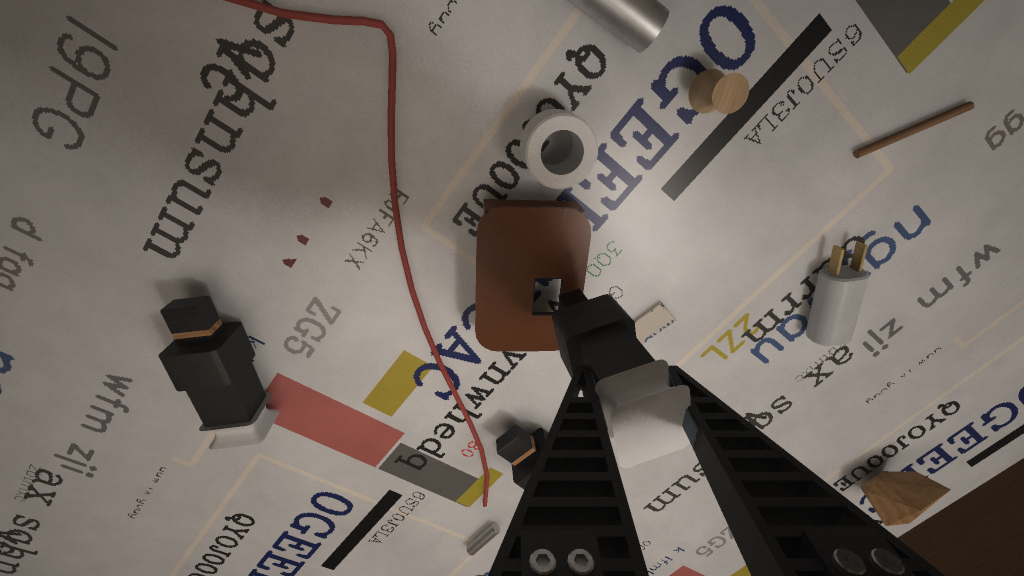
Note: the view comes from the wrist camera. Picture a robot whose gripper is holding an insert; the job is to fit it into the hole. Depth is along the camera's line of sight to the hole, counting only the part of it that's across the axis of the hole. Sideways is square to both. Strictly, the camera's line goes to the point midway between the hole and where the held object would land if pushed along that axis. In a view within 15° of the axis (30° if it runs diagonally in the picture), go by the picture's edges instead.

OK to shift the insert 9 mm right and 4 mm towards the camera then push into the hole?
No. That move goes the wrong way. Swing the insert's tail end 6° left and 3° towards the camera, pivoting on its tip. Turn it 17° clockwise, as seen from its tail end. Shift the insert 9 mm left and 4 mm towards the camera. Then slide it straight in.
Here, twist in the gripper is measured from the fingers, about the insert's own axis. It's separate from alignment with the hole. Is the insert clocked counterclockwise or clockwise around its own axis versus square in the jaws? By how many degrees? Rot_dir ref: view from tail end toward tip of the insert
Counterclockwise, 14°
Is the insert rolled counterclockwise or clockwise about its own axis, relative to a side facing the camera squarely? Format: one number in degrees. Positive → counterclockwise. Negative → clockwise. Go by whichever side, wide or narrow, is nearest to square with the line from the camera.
-19
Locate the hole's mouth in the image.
(547, 297)
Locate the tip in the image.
(571, 306)
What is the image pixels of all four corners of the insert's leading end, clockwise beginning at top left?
(558, 295), (578, 288), (583, 316), (564, 323)
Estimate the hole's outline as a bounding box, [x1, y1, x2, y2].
[532, 279, 562, 314]
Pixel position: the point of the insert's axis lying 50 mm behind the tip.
(613, 369)
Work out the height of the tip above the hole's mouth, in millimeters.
9 mm
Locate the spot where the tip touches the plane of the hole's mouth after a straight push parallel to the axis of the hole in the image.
(567, 297)
